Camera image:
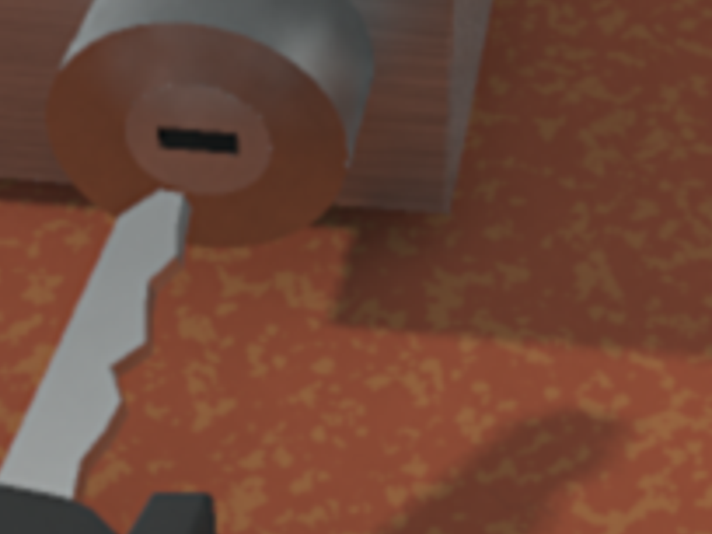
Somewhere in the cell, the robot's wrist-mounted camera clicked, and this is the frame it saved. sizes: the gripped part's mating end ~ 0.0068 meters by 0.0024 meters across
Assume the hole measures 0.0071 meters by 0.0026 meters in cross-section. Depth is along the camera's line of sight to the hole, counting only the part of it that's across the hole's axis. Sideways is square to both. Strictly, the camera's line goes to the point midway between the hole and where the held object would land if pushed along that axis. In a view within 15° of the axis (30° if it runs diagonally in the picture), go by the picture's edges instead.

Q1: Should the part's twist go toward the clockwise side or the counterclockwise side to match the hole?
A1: clockwise

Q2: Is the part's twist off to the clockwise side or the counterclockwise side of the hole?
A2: counterclockwise

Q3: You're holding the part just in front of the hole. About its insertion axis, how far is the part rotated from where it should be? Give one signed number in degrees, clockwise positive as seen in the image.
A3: -6°

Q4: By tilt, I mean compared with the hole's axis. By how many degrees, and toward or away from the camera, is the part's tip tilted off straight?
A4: 22 degrees, toward the camera.

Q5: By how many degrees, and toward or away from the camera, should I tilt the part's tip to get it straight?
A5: 22 degrees, away from the camera.

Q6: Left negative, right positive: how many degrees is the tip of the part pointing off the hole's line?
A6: 3°
